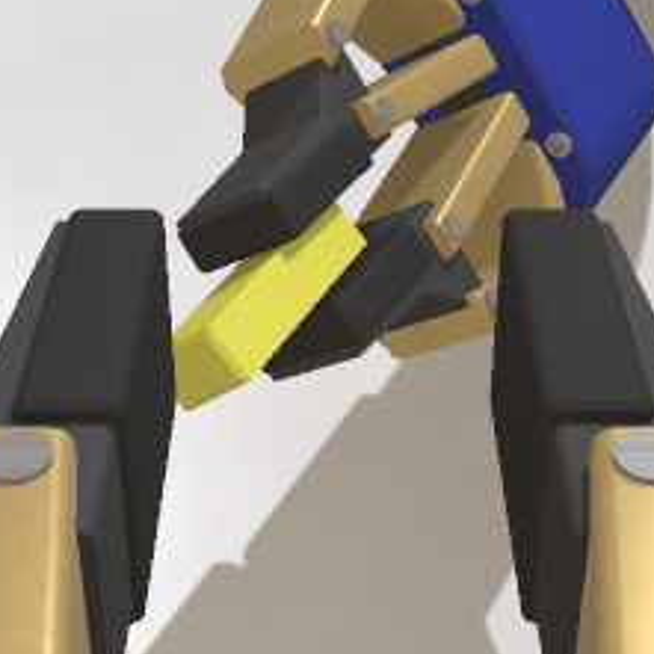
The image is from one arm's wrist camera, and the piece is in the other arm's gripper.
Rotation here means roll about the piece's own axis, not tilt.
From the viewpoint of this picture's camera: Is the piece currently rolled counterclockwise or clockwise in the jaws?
Counterclockwise
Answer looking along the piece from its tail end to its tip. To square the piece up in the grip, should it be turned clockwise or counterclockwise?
Counterclockwise
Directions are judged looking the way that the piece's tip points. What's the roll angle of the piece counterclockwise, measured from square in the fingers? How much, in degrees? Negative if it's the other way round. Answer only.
-7
